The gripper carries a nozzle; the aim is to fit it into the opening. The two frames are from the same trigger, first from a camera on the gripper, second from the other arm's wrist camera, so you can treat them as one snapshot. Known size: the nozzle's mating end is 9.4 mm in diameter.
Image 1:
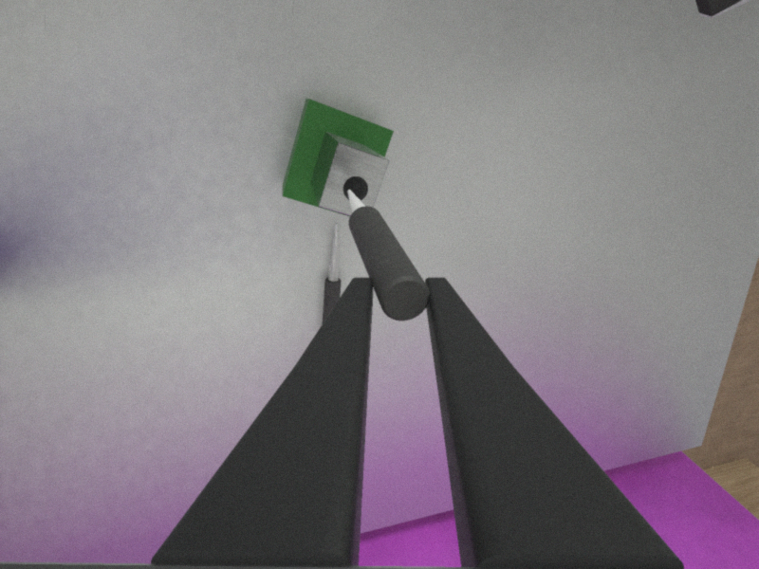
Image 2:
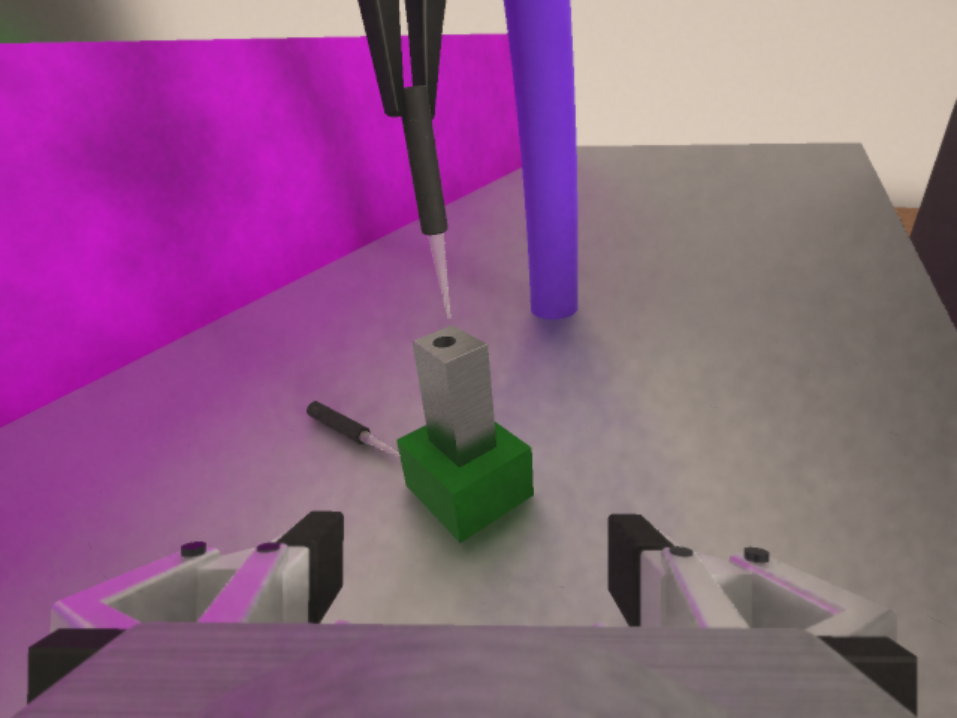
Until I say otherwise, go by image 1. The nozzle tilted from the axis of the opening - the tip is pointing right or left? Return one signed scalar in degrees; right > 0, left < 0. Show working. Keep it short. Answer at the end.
Tip at (349, 191)
50 mm back along its center line: (364, 220)
If it were straight, that would be at (365, 214)
The difference has a component of 1.2 px left
At about 2.24 px/mm, that's 1.2 / 2.24 = 0.5 mm
Its tail end leans asin(0.5 / 50) = 1° that way, so its tip points right
So: 1
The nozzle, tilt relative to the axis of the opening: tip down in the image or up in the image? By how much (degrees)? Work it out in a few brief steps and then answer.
Tip at (349, 191)
50 mm back along its center line: (364, 220)
If it were straight, that would be at (365, 214)
The difference has a component of 5.9 px down in the image
At about 2.22 px/mm, that's 5.9 / 2.22 = 2.7 mm
Its tail end leans asin(2.7 / 50) = 3° that way, so its tip points up in the image
So: 3 deg up
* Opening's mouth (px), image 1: (355, 189)
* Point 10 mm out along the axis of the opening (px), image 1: (358, 192)
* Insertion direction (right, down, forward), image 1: [-0.20, -0.40, 0.90]
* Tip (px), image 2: (449, 317)
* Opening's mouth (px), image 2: (444, 341)
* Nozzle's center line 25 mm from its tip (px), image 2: (442, 278)
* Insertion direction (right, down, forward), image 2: [0.09, 0.86, 0.50]
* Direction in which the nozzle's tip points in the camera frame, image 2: [0.12, 0.88, 0.46]
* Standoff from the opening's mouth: 14.2 mm
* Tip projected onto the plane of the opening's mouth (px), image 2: (451, 338)
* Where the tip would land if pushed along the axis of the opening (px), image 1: (345, 186)
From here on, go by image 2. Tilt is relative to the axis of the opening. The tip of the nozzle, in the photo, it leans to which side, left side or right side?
right
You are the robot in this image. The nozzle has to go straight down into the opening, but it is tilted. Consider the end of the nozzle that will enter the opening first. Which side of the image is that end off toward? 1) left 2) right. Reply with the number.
2
